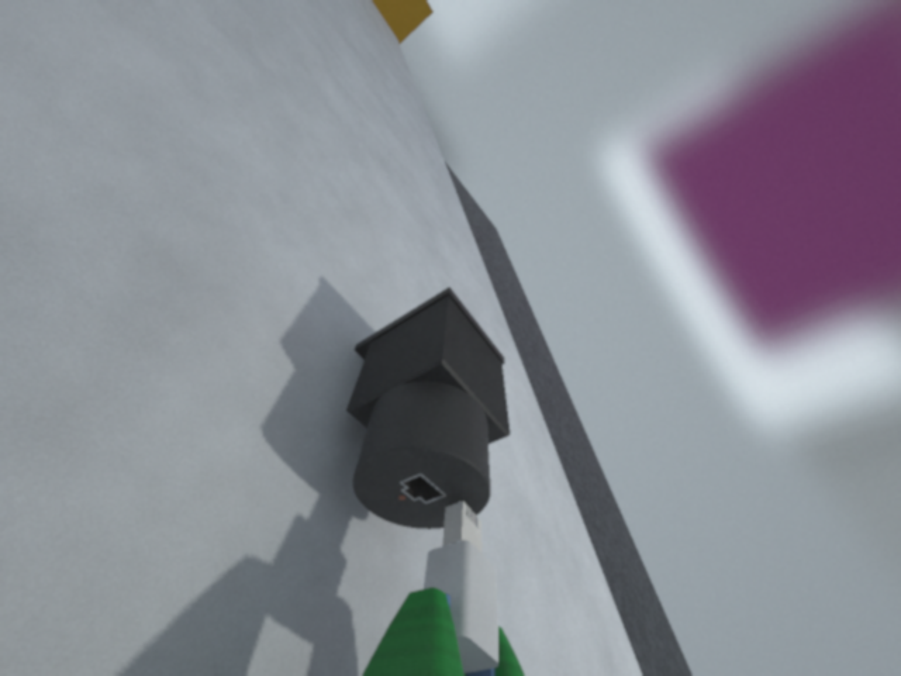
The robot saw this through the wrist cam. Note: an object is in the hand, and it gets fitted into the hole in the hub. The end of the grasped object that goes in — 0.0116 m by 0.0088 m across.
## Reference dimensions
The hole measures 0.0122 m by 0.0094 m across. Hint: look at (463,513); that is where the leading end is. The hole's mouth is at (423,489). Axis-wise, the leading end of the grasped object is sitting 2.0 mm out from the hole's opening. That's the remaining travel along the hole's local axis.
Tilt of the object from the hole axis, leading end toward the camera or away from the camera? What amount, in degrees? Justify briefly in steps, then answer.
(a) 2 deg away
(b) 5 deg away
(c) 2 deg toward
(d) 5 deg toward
If it were straight, the object would be seen about 60° from end-on
It's seen about 55° from end-on
Its back end leans 60 - 55 = 5° toward the camera, so its leading end points away from the camera
Answer: b
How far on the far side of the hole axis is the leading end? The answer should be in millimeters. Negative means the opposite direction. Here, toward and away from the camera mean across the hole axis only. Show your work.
Leading end at (463,513), hole at (423,489)
Gap along the axis ≈ 2.0 mm
Pushed straight in, it lands at (463,508)
Its miss has a component of 16.5 px away from the camera
Scale that way ≈ 1.79 px/mm
Offset = 16.5 / 1.79 = 9.2 mm
Answer: 9.2
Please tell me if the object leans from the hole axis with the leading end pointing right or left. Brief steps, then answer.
Leading end at (463,513)
30 mm back along its center line: (459,618)
If it were straight, that would be at (462,623)
The difference has a component of 3.2 px left
At about 3.87 px/mm, that's 3.2 / 3.87 = 0.8 mm
Its back end leans asin(0.8 / 30) = 2° that way, so its leading end points right
Answer: Right
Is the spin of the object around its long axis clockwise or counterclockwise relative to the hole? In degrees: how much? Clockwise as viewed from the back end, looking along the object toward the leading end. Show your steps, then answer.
Across its leading end, its midline runs from (452,517) to (475,509)
Matched to the hole, that would run from (452,518) to (475,509)
So it's rolled about 2° clockwise
Answer: Clockwise, 2 deg
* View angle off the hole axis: 57 deg
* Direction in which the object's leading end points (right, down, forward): [0.06, -0.49, 0.87]
